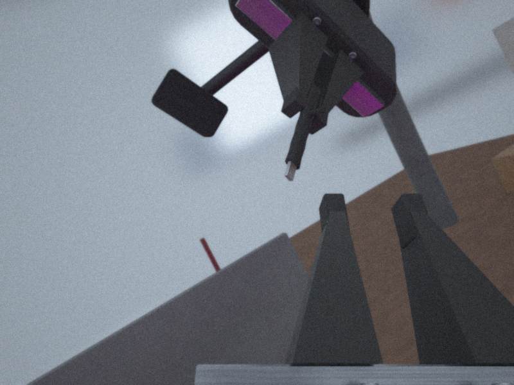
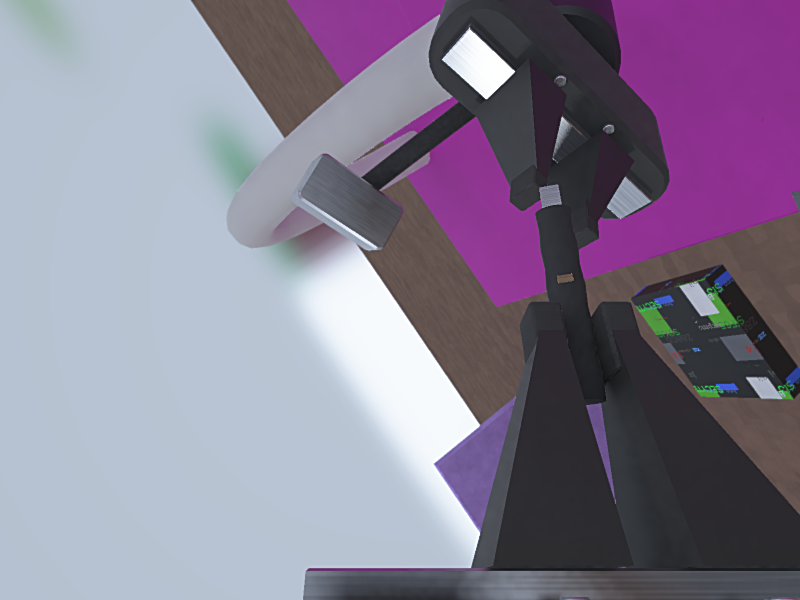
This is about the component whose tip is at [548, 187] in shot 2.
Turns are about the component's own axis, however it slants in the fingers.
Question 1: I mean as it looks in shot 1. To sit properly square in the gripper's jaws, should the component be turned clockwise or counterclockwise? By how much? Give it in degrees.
17° counterclockwise

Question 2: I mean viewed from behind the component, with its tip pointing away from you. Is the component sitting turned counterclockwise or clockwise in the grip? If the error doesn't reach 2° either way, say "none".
Counterclockwise

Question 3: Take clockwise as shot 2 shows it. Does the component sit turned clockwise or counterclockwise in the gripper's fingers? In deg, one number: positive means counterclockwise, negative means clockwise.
+17

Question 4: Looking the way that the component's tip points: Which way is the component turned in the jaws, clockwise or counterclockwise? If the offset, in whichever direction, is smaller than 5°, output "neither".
Counterclockwise
